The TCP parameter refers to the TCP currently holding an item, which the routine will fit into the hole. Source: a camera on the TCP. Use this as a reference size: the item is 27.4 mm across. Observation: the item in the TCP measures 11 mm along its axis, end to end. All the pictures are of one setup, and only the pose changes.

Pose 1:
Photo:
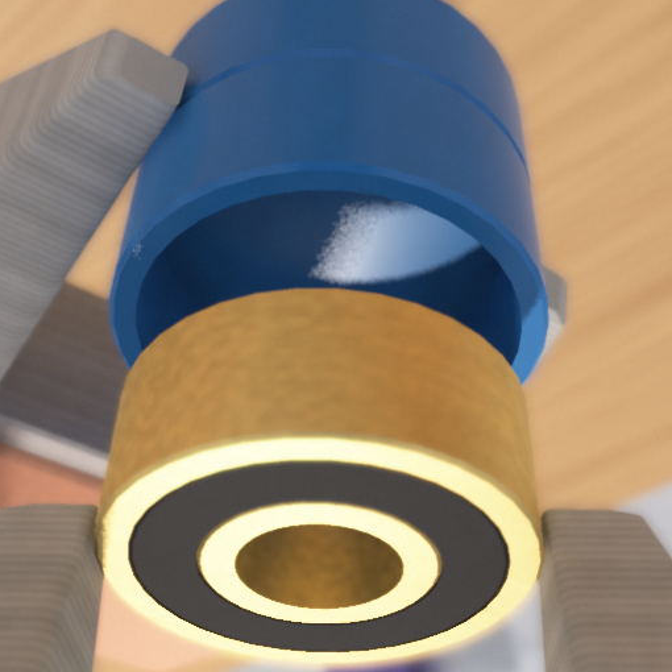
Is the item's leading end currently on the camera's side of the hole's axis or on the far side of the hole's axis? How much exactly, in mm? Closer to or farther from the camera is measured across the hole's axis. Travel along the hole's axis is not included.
0.0 mm
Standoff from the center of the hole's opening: 8.4 mm

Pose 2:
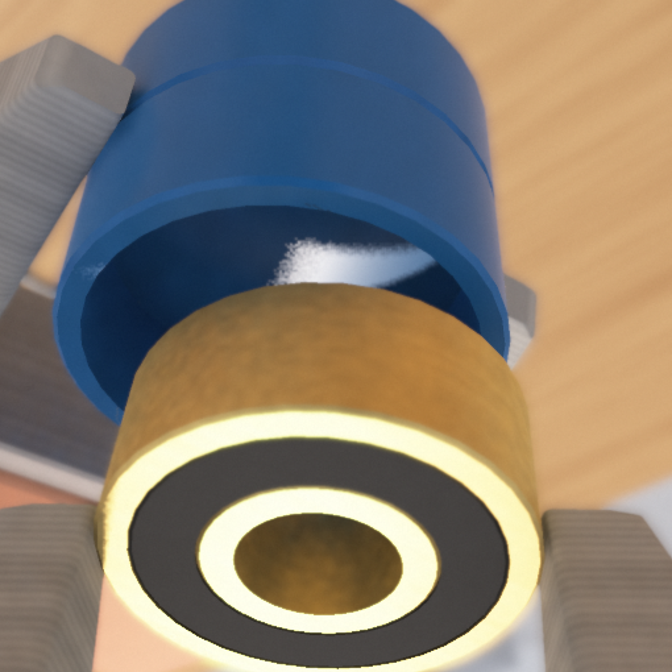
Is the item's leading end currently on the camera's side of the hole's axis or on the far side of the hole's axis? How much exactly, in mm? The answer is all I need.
Far side, 1.9 mm
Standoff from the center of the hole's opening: 5.6 mm

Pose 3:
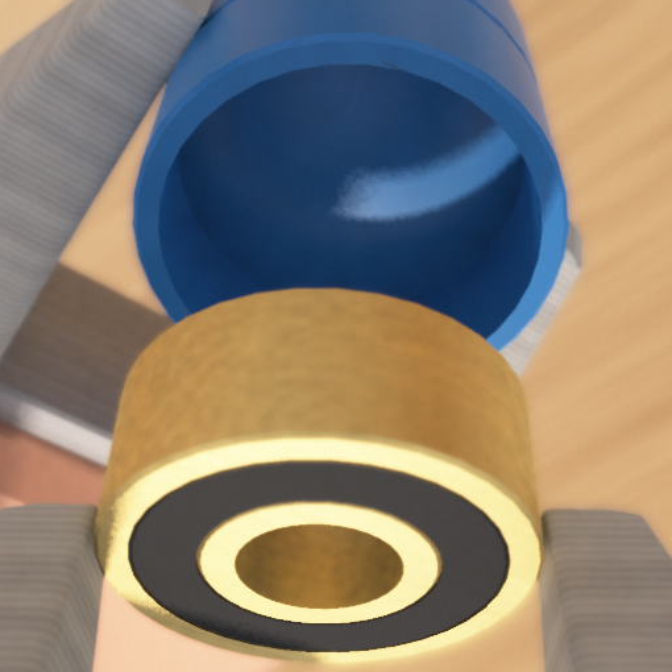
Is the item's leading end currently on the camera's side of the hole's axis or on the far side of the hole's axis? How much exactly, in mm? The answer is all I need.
Far side, 6.3 mm
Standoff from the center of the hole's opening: 13.1 mm

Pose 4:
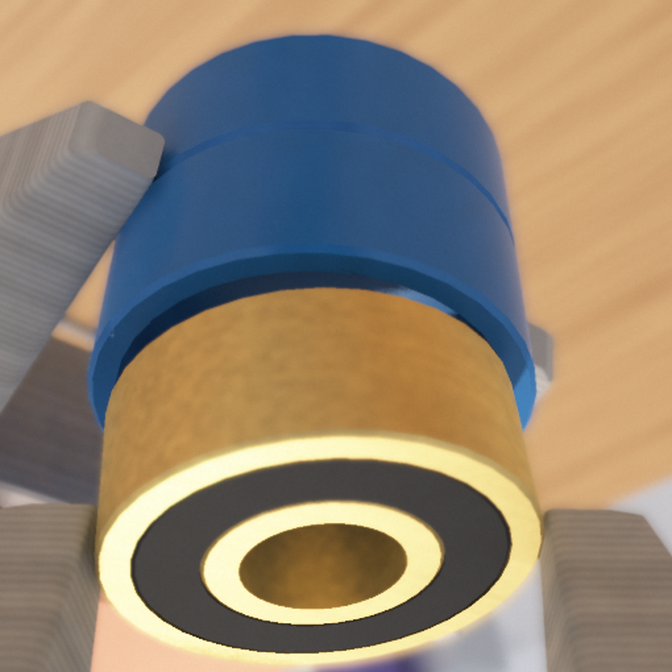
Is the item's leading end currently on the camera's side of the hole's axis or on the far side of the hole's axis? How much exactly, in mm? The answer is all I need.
Camera's side, 2.2 mm
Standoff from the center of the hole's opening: 3.5 mm

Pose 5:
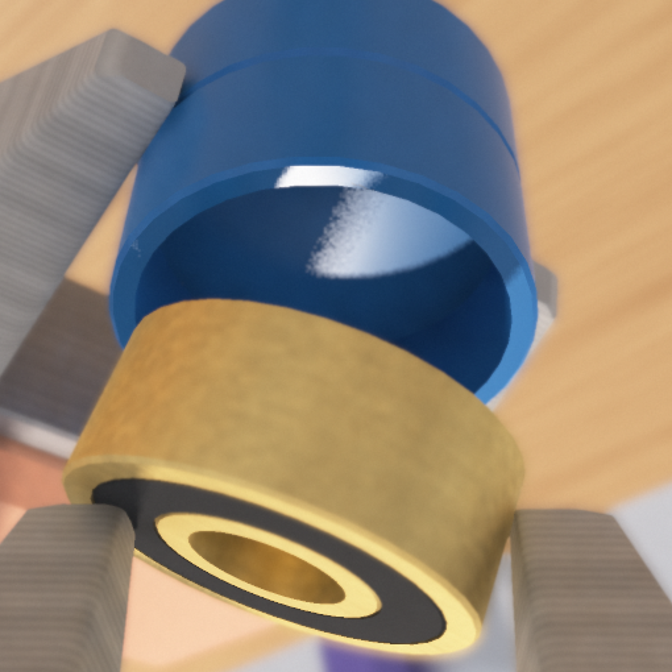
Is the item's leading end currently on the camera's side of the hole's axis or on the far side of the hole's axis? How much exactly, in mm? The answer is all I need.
Camera's side, 2.5 mm
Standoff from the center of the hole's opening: 10.4 mm
